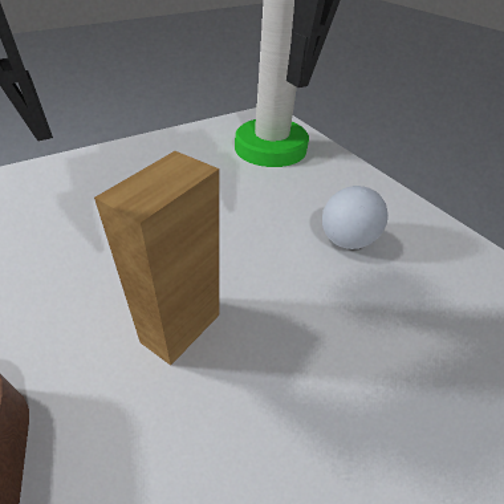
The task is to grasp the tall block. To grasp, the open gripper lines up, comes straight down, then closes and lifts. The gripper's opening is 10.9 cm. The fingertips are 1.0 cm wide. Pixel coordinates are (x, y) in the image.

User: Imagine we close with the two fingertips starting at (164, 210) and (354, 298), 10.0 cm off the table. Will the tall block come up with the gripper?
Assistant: No
